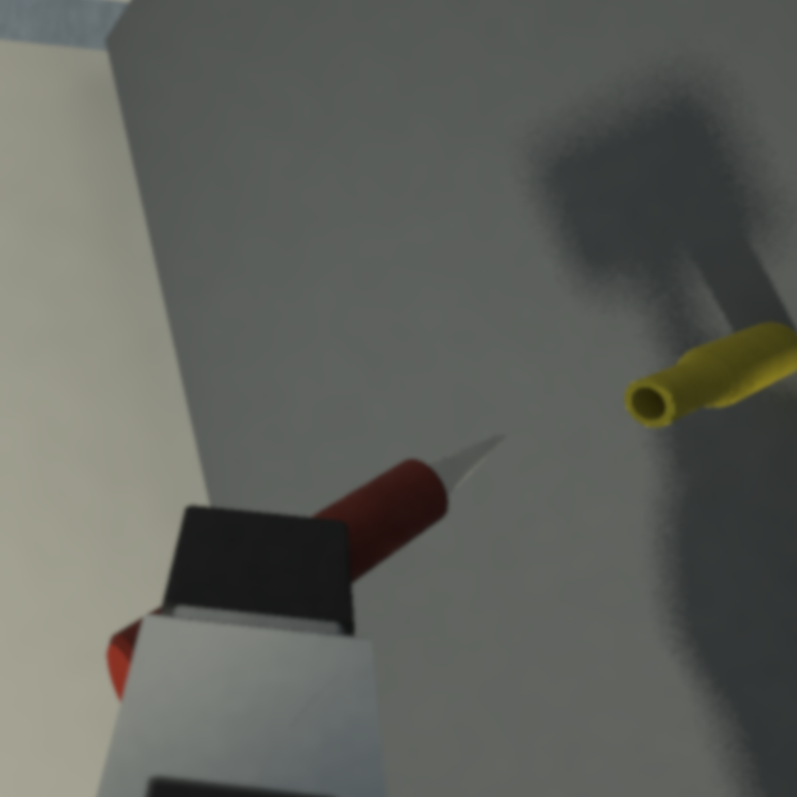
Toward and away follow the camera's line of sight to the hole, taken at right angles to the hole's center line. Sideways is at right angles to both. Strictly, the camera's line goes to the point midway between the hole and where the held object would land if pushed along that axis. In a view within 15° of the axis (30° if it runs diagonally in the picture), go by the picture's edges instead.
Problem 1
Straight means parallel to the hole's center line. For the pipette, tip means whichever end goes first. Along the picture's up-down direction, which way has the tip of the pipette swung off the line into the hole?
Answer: Upward
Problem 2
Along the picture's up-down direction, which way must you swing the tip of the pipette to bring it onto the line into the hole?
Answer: Downward
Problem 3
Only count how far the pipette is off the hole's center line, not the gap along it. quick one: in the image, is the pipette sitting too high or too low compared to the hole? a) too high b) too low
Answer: a
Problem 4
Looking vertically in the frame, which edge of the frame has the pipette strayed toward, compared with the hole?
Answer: The top edge
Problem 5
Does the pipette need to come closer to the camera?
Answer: No.
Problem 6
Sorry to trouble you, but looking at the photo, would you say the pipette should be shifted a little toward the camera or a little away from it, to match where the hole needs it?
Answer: away
